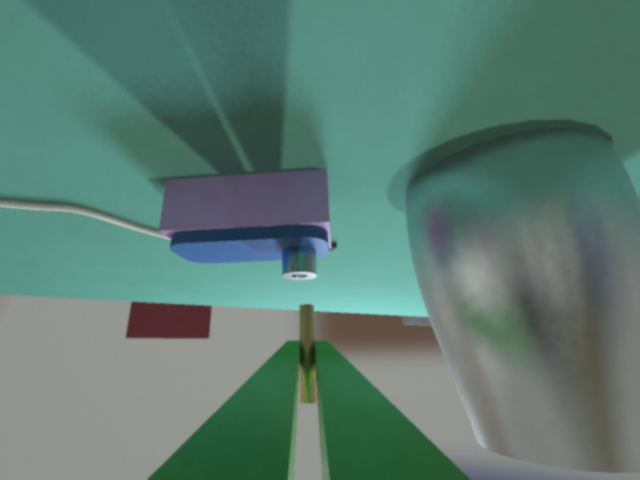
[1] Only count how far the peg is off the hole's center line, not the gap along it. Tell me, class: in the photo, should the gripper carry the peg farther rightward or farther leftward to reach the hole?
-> It should carry it farther leftward.

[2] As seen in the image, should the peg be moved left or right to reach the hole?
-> Left

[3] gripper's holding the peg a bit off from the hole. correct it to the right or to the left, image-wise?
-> to the left
